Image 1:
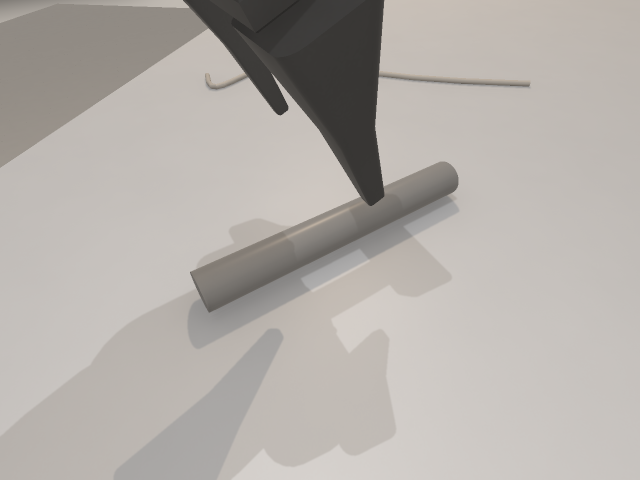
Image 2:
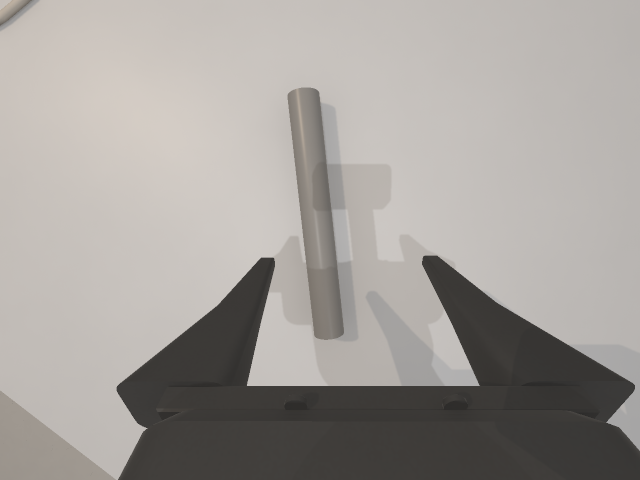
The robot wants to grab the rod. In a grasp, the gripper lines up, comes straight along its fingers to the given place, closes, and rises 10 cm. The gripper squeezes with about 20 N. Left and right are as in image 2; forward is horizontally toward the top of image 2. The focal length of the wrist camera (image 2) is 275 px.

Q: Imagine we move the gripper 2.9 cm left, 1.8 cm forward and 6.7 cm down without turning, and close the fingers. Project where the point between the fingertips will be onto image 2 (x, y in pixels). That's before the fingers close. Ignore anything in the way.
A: (299, 220)

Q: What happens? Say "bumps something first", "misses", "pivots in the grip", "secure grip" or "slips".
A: secure grip

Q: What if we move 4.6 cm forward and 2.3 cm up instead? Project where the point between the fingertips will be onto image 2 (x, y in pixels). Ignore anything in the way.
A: (354, 146)

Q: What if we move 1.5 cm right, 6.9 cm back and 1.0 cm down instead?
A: (374, 391)

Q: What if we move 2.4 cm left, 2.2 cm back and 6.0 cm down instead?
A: (306, 279)

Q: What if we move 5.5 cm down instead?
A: (341, 248)

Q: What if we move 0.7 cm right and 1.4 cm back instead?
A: (362, 291)

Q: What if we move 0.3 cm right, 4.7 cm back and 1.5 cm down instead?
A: (351, 345)

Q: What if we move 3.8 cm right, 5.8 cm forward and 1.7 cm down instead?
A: (422, 142)

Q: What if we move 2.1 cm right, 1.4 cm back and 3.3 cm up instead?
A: (416, 317)
